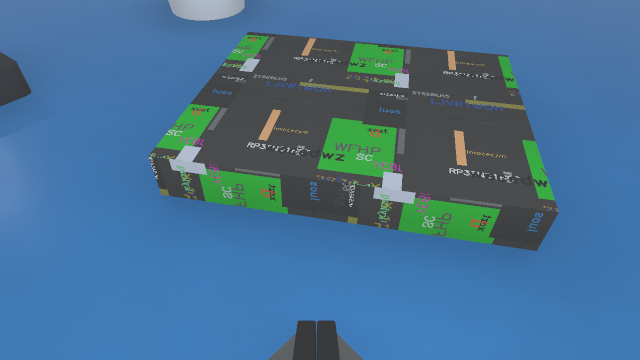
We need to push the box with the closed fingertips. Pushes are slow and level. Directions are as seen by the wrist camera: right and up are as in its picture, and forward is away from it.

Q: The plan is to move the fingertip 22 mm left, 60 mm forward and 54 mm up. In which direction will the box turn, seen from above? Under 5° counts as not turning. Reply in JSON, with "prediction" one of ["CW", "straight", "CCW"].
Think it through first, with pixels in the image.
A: The push goes from (316, 333) to (270, 169).
In the image, it goes mostly up.
The center of mass is at (358, 115). Projected to the push's height, it's at (357, 125).
The push's line passes left of the center of mass.
Pushing up, left of the center of mass, turns it clockwise.
Answer: {"prediction": "CW"}
